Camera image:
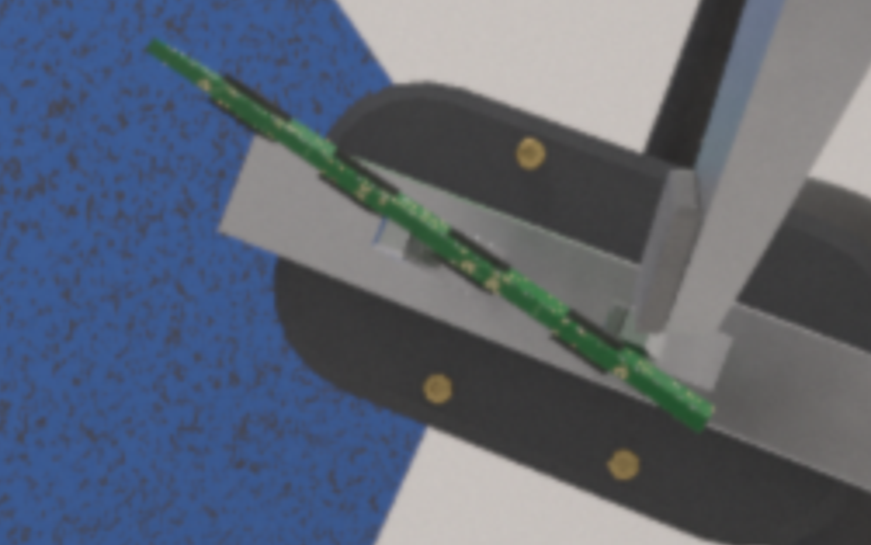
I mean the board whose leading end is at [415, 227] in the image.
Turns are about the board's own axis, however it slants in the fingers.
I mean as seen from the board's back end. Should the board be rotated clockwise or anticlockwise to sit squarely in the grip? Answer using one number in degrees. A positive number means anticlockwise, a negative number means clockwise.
-13

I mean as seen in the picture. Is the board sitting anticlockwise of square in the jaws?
No
